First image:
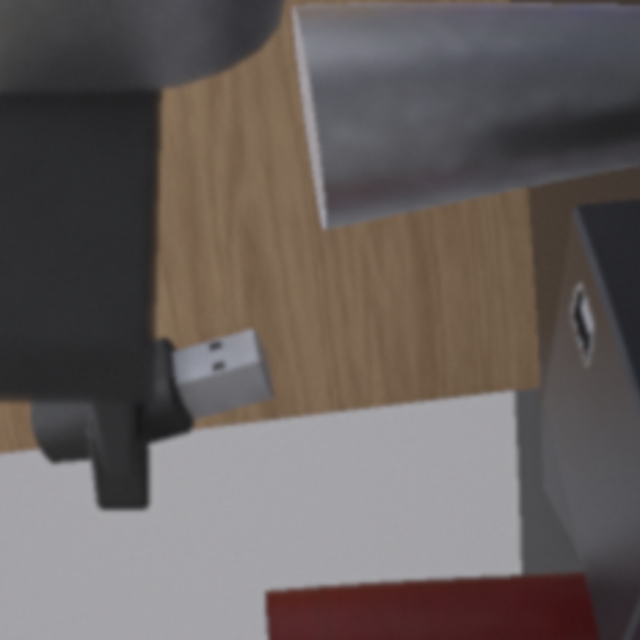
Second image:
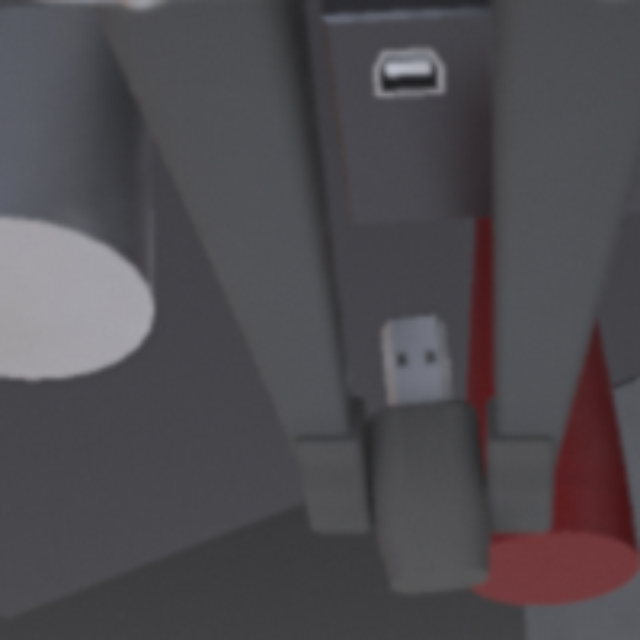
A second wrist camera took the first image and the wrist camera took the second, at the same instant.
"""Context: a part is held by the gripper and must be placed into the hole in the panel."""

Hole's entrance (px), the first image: [583, 322]
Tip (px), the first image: [264, 359]
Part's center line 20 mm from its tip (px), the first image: [127, 399]
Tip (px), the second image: [413, 328]
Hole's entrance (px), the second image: [408, 72]
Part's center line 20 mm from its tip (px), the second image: [428, 478]
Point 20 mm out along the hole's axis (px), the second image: [410, 177]
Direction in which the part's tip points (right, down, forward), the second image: [-0.11, -0.96, 0.27]
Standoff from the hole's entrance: 45 mm
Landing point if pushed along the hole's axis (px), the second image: [407, 72]
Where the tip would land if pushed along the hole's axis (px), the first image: [582, 321]

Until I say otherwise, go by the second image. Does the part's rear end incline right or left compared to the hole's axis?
Right

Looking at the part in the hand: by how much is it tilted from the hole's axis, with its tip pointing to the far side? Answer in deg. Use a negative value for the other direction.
-9

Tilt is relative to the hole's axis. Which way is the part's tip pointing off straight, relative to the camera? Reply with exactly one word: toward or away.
toward
